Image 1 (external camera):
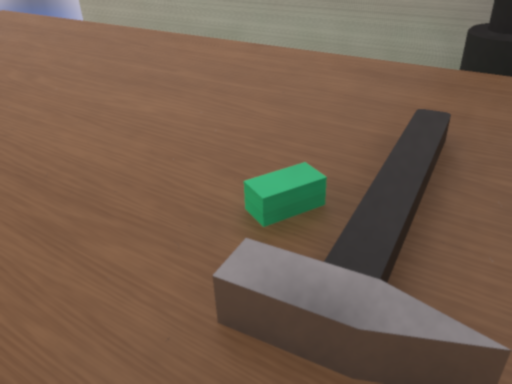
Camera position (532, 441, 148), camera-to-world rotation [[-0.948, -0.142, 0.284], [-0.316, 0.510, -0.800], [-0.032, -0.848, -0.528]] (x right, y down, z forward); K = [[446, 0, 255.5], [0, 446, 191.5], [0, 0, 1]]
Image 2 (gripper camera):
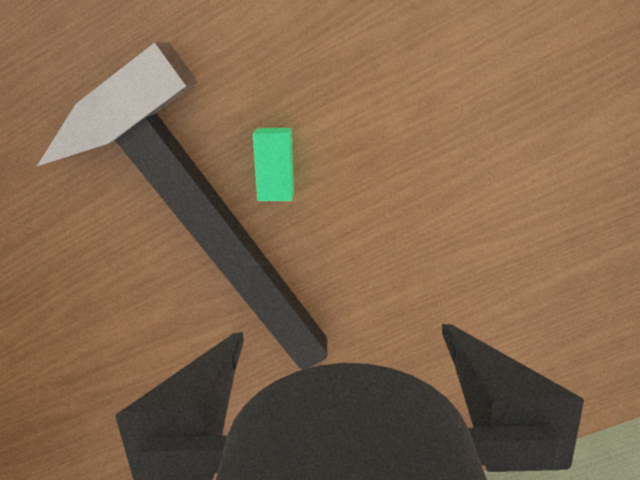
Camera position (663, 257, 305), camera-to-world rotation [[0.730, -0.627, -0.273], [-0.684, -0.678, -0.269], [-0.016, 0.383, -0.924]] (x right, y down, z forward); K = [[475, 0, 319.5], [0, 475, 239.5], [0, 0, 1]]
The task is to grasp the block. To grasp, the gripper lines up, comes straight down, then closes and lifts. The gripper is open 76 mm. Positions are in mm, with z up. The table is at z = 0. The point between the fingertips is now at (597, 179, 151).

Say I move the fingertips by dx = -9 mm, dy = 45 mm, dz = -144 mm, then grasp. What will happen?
It's held firmly, and lifts cleanly.

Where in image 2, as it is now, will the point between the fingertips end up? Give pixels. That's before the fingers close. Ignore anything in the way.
(278, 169)

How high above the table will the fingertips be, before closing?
7 mm

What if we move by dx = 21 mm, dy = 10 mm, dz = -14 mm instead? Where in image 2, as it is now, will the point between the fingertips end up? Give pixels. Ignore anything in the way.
(362, 264)

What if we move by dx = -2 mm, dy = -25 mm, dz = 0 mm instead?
(379, 374)
